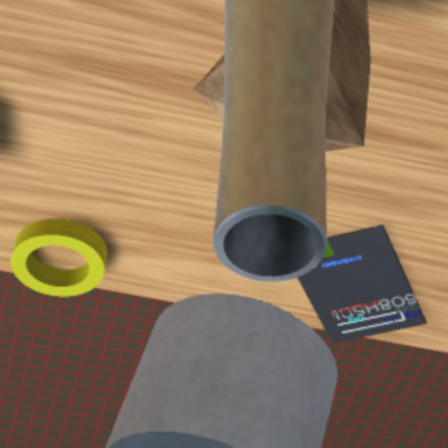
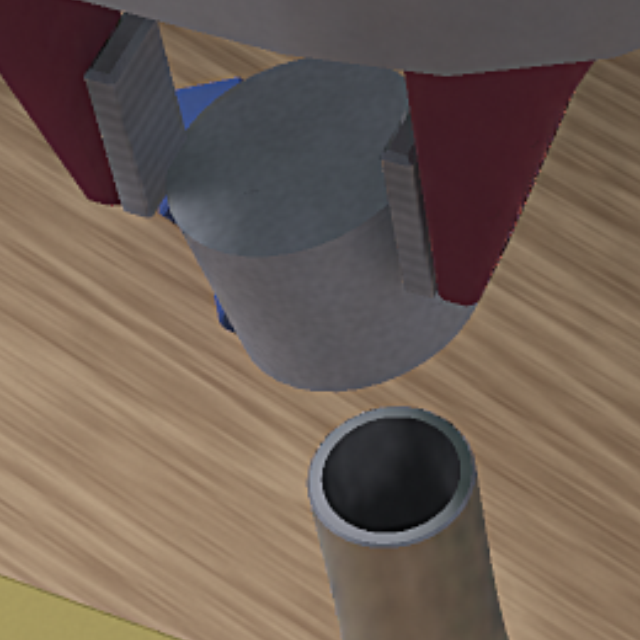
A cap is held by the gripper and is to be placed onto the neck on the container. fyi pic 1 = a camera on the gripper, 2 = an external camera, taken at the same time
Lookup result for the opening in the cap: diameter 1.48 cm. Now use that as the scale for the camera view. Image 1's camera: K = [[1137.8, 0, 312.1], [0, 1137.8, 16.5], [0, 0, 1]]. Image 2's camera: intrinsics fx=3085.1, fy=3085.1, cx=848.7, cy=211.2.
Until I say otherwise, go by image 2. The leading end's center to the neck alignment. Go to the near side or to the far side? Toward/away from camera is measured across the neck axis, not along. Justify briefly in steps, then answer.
Image 2: leading end at (363, 292), neck at (391, 474)
Image 1: leading end at (245, 355), neck at (270, 246)
Let g be the gap along the axis, d the offset away from image 2's camera, and s the offset to the right in image 2
s ≈ 0.6 mm
In image 2 it looks 13.4 mm out along the axis: 0.55 g + 0.83 d = 13.4
In image 1 it looks 10.7 mm out along the axis: 0.75 g - 0.53 d - 0.38 s = 10.7
Solving: g = 17.7 mm, d = 4.4 mm
=> Near side
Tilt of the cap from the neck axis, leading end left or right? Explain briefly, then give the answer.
Leading end at (363, 292)
10 mm back along its center line: (319, 202)
If it were straight, that would be at (346, 208)
The difference has a component of 25.4 px left
At about 14.35 px/mm, that's 25.4 / 14.35 = 1.8 mm
Its tail end leans asin(1.8 / 10) = 10° that way, so its leading end points right
=> Right
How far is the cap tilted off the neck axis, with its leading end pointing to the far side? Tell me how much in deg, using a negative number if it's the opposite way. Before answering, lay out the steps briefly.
Leading end at (363, 292)
10 mm back along its center line: (319, 202)
If it were straight, that would be at (346, 208)
The difference has a component of 13.5 px to the far side
At about 11.08 px/mm, that's 13.5 / 11.08 = 1.2 mm
Its tail end leans asin(1.2 / 10) = 7° that way, so its leading end points to the near side
=> -7
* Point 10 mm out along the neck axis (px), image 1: (267, 318)
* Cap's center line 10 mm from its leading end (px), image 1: (216, 444)
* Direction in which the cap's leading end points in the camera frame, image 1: [0.21, -0.59, 0.78]
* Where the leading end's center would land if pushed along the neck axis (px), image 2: (389, 426)
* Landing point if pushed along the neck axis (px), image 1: (252, 221)
